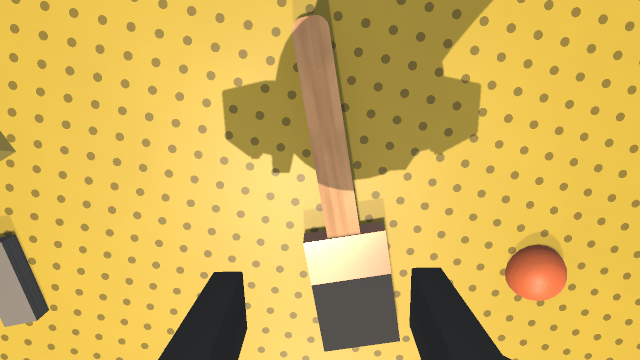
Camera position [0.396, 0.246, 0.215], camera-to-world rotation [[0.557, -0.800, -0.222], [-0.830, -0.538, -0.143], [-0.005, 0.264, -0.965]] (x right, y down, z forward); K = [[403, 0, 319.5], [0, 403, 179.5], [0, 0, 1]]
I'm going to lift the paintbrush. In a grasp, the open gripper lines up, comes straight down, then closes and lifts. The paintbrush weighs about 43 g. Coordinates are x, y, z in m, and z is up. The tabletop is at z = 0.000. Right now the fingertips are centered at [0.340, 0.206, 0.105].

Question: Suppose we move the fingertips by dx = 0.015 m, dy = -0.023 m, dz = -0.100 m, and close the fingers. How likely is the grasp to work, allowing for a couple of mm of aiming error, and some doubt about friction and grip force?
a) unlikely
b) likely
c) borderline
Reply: a
